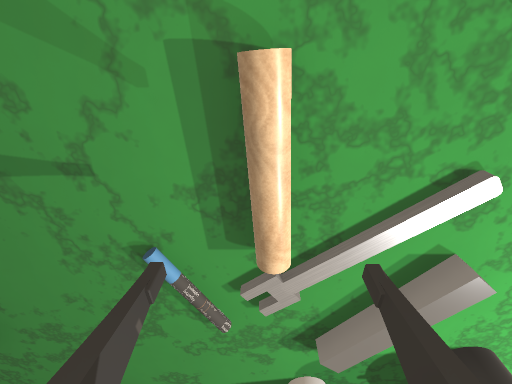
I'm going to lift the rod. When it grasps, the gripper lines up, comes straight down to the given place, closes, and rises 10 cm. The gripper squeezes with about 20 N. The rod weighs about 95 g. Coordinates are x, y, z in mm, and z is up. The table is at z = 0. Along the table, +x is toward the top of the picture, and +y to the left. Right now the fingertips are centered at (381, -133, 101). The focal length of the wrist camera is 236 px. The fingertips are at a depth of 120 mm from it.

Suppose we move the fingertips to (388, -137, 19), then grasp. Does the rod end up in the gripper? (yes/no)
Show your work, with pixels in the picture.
Open fingertips: (206, 184) and (331, 184)
Their height above the table: 19 mm
Way in: clear.
The fingers overlap it by 15 mm from their tips.
Width at the pads: 33 mm
Once gripped, the pads press on it about 5° from head-on.
Weight: about 95 g
Center of mass: (269, 178), 4 mm horizontally from the middle of where it's gripped
The pads can hold that.
Answer: yes
